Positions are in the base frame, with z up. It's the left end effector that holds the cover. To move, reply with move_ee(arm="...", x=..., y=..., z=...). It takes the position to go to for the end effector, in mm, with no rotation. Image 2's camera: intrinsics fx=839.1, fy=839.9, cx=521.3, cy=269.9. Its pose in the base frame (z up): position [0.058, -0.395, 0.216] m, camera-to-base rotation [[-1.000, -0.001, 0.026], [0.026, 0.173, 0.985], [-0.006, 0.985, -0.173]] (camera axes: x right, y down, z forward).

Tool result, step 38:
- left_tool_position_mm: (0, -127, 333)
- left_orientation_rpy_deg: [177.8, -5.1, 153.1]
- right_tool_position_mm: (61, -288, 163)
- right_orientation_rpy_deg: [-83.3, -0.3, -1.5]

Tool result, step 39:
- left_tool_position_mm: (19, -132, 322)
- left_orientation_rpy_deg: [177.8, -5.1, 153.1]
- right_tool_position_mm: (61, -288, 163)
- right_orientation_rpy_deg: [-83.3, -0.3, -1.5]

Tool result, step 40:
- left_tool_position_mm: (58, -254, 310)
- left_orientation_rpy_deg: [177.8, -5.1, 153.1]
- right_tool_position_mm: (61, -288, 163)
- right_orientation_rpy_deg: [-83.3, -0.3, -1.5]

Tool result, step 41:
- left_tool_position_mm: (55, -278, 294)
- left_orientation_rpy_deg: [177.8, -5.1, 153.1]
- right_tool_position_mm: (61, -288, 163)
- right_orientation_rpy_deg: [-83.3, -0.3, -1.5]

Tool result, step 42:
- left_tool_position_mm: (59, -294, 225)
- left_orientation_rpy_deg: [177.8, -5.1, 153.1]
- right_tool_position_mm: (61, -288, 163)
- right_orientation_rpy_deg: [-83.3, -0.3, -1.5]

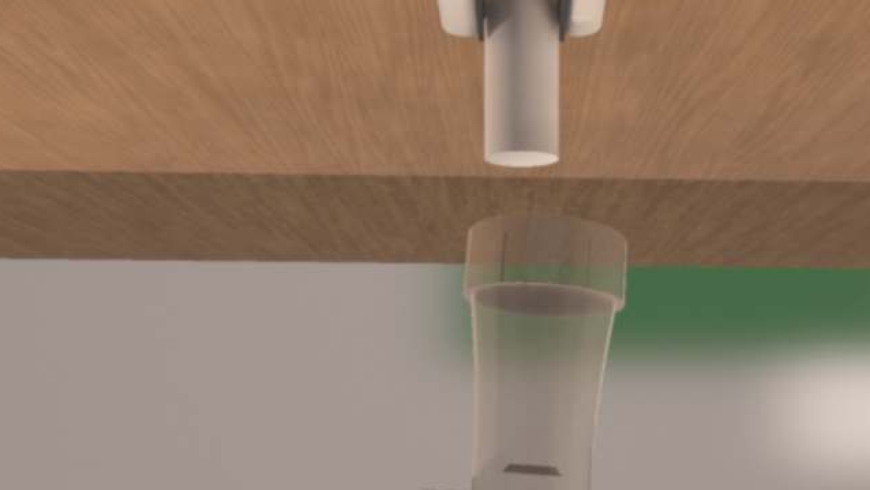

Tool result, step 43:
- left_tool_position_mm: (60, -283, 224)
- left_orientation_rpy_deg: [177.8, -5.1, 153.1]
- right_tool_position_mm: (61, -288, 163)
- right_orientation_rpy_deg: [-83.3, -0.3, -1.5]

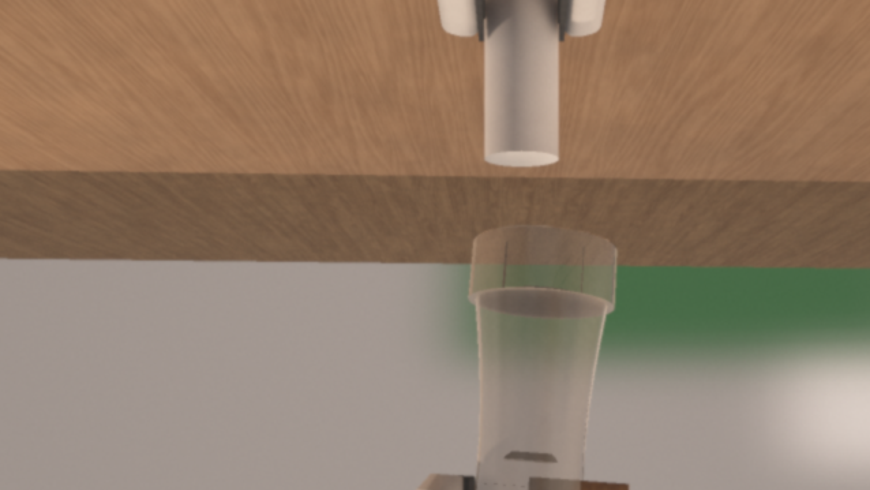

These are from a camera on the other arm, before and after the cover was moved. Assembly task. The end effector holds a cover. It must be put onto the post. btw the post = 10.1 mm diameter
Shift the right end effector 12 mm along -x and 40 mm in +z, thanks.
move_ee(arm="right", x=49, y=-288, z=203)
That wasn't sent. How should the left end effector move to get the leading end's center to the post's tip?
move_ee(arm="left", x=63, y=-287, z=213)
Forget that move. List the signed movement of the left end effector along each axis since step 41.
(5, -5, -70)
